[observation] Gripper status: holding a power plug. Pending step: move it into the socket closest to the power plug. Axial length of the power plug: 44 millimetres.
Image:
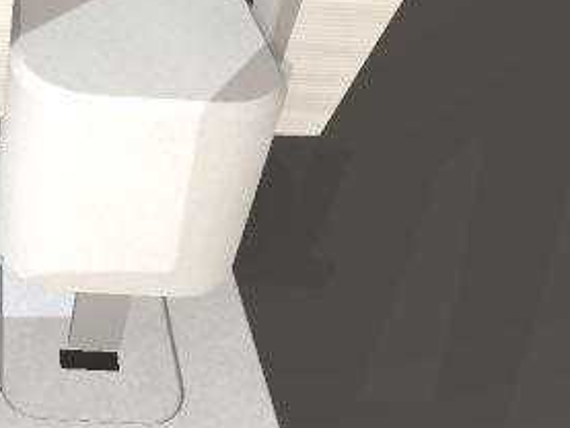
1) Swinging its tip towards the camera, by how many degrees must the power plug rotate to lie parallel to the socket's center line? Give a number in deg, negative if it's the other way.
0
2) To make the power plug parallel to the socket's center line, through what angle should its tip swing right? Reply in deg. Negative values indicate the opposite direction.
0
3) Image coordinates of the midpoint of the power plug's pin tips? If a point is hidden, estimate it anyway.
(89, 302)
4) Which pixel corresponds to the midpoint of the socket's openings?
(85, 317)
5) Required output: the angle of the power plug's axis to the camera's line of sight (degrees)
39
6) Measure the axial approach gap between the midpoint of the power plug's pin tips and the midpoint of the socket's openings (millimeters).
3.8
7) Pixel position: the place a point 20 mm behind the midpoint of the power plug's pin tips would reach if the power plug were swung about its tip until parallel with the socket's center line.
(109, 191)
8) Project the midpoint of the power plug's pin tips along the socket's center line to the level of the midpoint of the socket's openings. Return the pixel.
(85, 320)
